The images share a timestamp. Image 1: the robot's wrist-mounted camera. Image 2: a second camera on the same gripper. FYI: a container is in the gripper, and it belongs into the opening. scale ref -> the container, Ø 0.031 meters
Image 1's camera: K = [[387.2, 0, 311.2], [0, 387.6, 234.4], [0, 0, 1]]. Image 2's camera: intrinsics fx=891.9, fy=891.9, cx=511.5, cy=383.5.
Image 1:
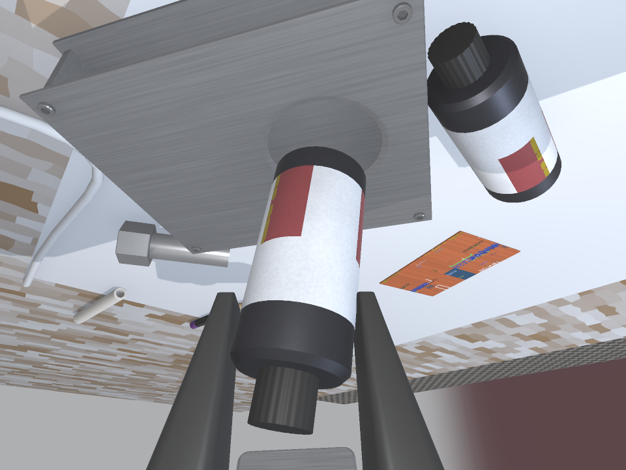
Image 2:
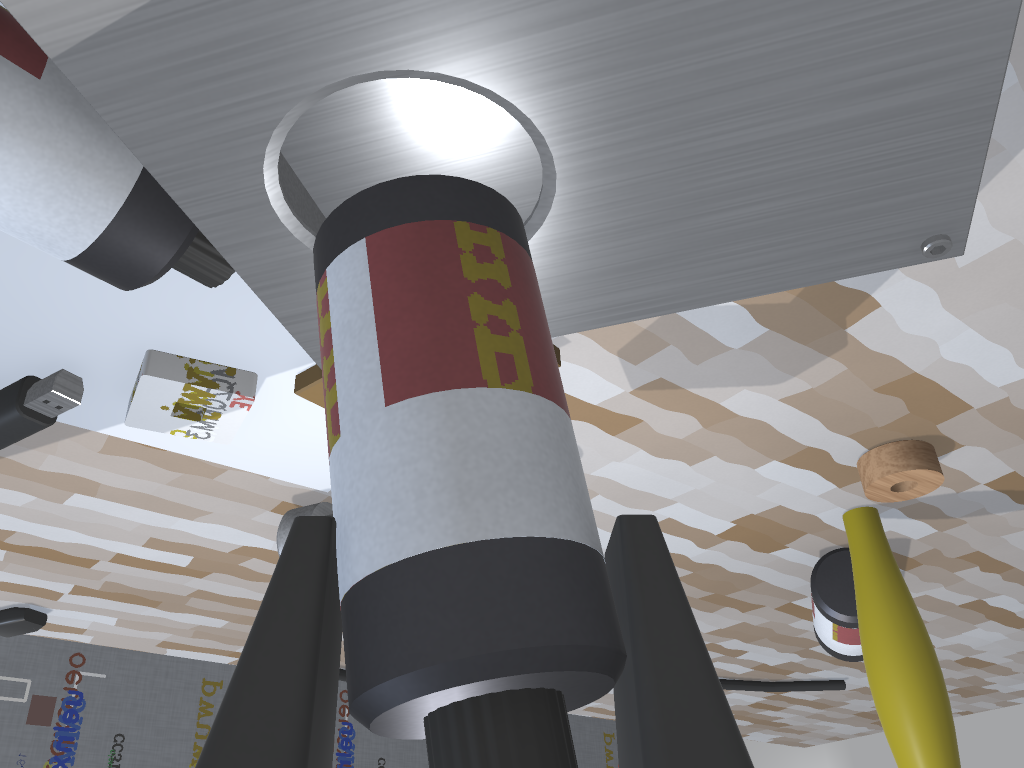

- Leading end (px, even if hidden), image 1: (321, 175)
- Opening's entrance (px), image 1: (324, 148)
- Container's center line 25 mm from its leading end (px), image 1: (311, 236)
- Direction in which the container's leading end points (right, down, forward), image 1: [0.14, -0.83, 0.54]
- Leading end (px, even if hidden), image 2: (419, 241)
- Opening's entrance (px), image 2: (412, 189)
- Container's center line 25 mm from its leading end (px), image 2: (442, 384)
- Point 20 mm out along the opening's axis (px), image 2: (410, 291)
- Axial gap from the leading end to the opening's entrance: 12 mm
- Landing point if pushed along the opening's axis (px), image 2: (420, 183)
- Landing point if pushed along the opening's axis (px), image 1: (321, 150)

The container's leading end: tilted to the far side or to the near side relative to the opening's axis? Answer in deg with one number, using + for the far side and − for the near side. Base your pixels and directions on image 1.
1

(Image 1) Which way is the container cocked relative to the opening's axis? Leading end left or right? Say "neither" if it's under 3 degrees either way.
Right

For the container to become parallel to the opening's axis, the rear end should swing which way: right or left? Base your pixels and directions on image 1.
Right

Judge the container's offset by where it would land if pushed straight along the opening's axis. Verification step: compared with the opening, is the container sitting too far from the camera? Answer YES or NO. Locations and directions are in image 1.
YES

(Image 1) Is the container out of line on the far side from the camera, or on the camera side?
On the far side from the camera, 1 mm.

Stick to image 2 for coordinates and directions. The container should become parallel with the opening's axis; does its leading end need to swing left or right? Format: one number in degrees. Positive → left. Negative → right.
-7

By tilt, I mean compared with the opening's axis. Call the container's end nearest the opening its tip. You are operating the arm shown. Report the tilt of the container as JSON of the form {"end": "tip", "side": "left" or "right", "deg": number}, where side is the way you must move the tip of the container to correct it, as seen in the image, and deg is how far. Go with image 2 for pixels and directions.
{"end": "tip", "side": "right", "deg": 7}
